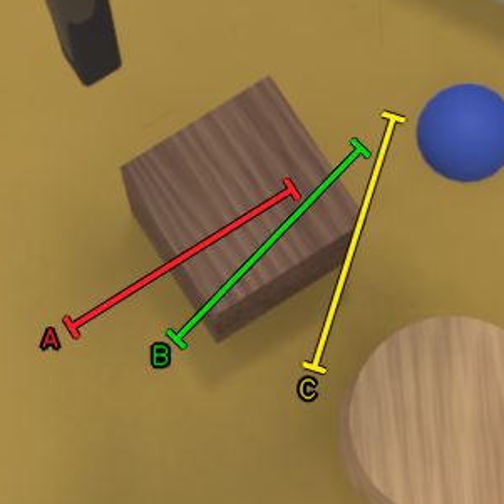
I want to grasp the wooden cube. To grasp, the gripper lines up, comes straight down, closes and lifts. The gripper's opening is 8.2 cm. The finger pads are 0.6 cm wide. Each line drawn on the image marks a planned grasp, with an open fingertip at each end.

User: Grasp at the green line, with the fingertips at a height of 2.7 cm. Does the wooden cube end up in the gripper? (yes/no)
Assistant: yes
